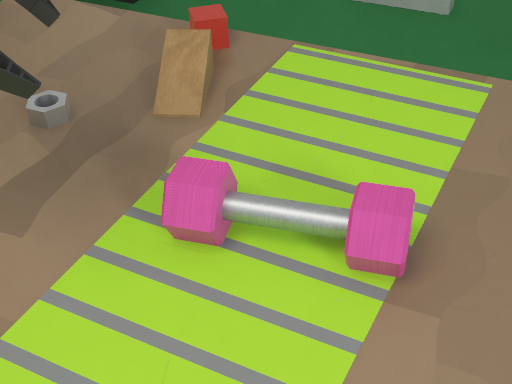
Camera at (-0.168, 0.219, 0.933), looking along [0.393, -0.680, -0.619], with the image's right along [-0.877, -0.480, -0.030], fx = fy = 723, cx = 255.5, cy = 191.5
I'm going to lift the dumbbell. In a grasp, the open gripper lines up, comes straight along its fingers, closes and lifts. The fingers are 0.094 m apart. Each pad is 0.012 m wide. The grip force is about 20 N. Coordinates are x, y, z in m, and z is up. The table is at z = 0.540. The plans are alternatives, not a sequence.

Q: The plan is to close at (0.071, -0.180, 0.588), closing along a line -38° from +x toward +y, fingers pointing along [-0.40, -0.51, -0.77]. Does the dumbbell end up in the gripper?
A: No

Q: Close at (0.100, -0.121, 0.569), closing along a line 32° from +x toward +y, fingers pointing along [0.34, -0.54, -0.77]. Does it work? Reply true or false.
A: false
